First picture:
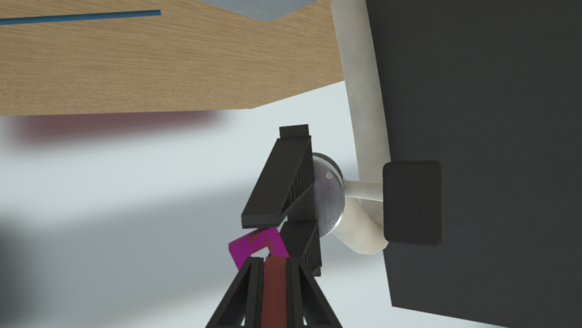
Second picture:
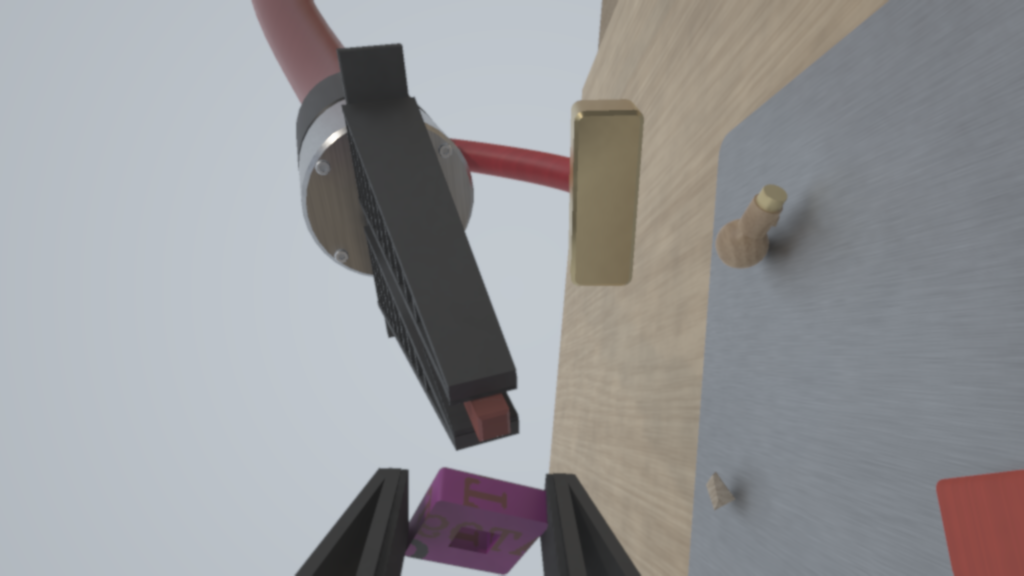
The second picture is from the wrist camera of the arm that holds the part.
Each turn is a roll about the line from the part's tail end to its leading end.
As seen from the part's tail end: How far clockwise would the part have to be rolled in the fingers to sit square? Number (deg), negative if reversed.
-19
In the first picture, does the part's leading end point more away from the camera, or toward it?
Toward
